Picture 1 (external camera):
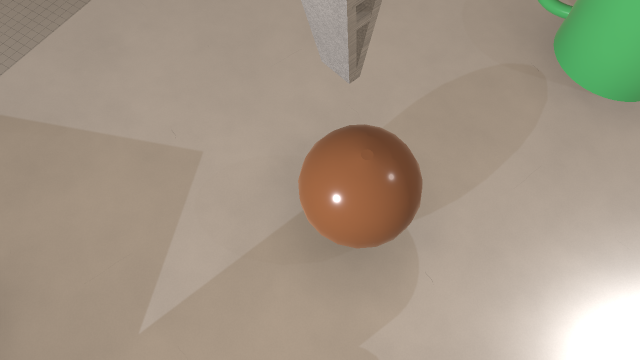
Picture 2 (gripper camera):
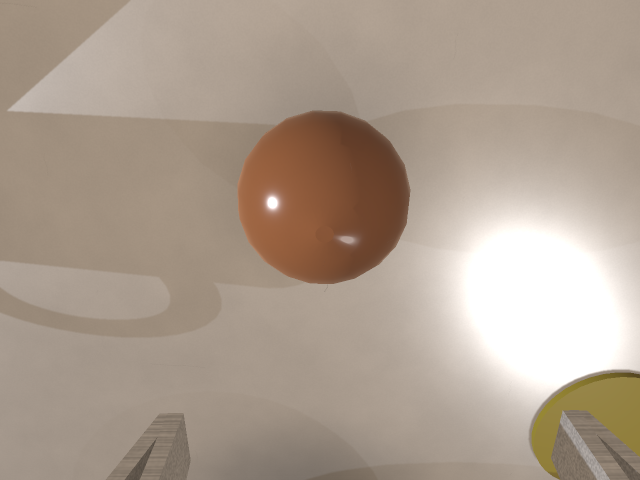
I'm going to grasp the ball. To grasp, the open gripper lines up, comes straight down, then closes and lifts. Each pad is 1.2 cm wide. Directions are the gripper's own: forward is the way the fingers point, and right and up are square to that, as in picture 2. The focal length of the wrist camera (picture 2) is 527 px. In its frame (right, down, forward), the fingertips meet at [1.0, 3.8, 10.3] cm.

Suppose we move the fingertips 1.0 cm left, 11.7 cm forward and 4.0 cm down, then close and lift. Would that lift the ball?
No

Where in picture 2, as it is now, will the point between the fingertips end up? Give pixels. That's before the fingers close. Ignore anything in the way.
[320, 296]

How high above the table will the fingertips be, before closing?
4.1 cm
